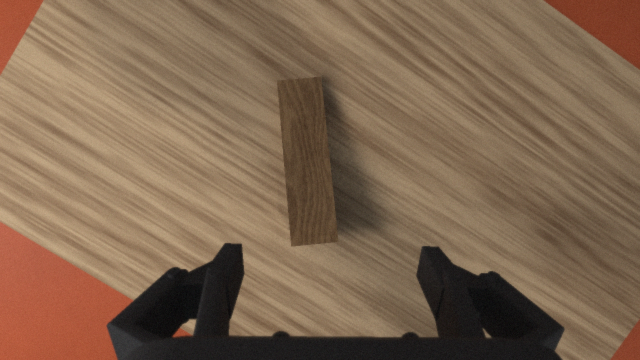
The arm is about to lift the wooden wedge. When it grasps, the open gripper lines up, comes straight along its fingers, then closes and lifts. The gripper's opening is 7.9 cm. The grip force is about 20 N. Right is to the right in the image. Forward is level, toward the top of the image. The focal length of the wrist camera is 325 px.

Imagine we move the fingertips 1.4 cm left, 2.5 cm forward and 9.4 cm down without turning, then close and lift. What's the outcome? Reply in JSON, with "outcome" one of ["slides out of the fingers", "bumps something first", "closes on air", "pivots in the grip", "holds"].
{"outcome": "holds"}

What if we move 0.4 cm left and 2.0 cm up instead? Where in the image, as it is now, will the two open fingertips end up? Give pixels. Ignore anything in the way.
(221, 276) and (425, 278)

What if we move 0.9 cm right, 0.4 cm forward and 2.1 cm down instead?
(269, 239) and (422, 241)
